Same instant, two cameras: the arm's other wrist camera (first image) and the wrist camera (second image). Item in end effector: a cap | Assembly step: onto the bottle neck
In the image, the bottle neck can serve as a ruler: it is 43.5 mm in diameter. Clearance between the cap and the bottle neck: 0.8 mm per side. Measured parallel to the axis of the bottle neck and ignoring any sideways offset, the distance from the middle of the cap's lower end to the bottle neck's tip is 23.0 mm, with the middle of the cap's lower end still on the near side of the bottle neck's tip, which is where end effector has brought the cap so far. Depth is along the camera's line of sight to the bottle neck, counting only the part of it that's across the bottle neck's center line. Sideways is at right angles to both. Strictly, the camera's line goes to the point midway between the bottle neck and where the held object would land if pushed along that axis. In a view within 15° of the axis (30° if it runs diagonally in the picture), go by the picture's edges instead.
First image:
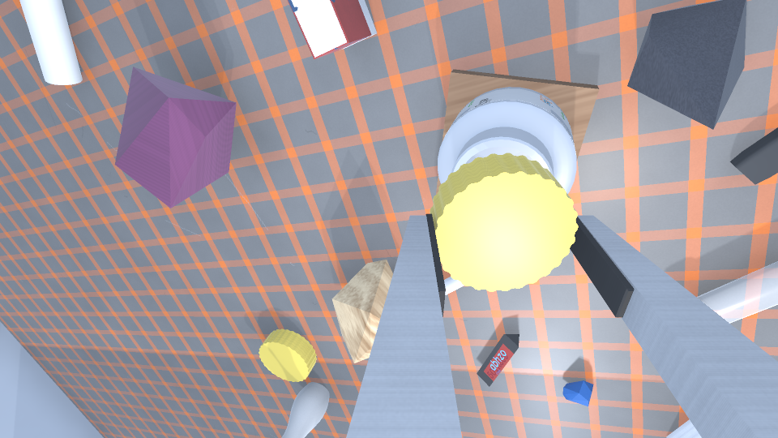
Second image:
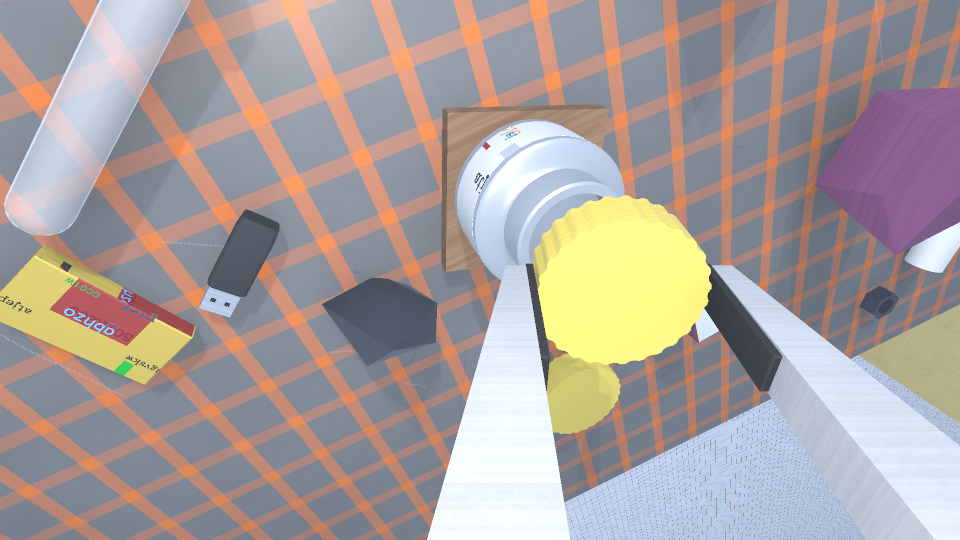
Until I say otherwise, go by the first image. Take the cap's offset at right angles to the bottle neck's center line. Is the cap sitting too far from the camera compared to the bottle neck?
Yes

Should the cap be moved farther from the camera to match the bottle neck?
No

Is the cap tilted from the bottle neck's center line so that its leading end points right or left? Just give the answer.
left

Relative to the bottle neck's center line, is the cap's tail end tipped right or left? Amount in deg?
right, 18°
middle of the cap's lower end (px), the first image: (494, 214)
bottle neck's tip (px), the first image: (499, 186)
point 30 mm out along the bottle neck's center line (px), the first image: (493, 220)
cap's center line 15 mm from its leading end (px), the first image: (504, 235)
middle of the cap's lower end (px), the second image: (609, 269)
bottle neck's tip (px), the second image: (575, 240)
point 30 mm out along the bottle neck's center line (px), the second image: (621, 284)
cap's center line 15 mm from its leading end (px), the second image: (621, 296)
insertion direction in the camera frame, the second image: [-0.31, -0.49, 0.82]
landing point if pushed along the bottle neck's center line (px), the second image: (575, 238)
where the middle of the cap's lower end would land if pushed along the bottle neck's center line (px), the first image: (499, 188)

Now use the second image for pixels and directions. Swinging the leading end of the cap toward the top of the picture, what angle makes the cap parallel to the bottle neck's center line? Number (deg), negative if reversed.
-13

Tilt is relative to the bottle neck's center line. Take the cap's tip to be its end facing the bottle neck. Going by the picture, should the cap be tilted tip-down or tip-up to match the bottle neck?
tip-down
